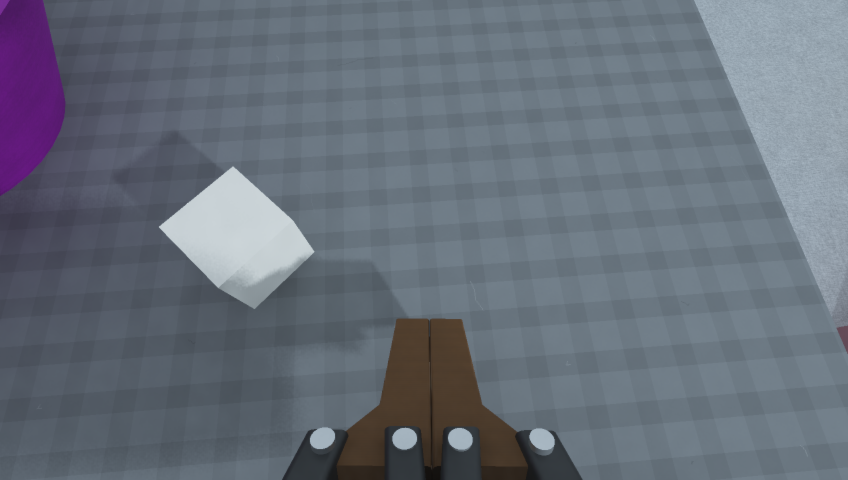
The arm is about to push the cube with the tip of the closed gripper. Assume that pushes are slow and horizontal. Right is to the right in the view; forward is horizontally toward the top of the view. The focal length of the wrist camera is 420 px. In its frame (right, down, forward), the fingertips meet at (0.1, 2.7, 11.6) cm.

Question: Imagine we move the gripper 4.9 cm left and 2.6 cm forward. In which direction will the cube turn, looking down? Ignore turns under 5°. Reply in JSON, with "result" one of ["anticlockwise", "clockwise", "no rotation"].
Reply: {"result": "no rotation"}

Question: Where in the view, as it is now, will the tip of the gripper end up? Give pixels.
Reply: (263, 250)

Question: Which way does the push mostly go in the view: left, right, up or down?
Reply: left

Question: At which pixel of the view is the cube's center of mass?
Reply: (244, 240)
